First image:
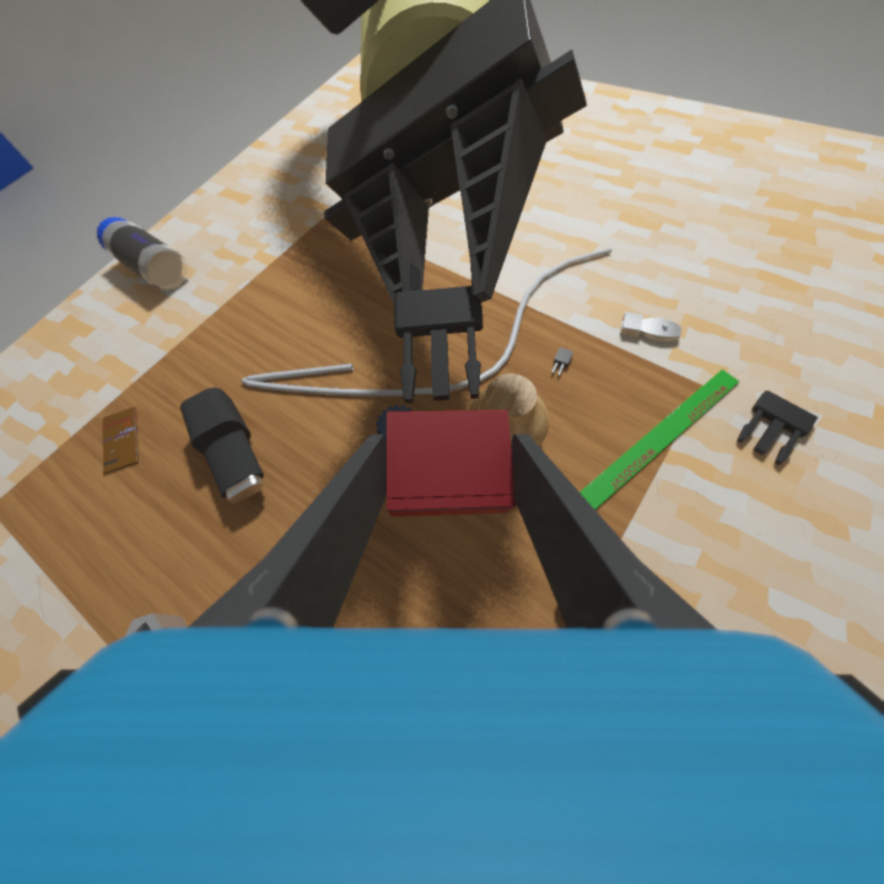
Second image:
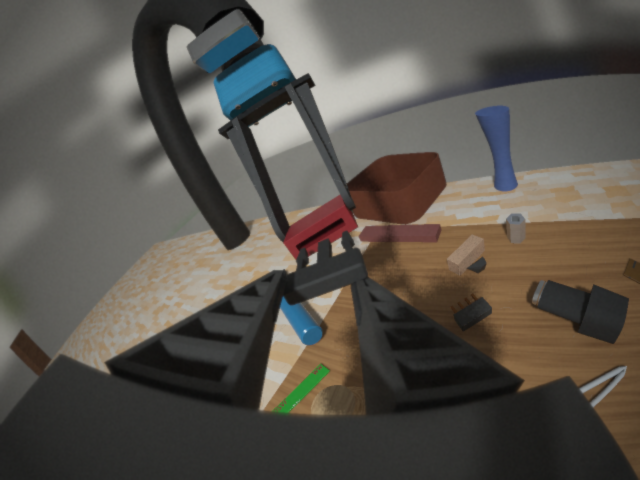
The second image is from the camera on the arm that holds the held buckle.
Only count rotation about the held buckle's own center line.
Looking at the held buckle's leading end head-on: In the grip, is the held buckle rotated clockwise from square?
Yes
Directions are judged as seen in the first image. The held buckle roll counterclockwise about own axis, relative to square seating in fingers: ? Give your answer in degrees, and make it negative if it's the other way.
-26.2
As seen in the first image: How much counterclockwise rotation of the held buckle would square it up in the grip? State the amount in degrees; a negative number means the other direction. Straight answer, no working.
+26.2
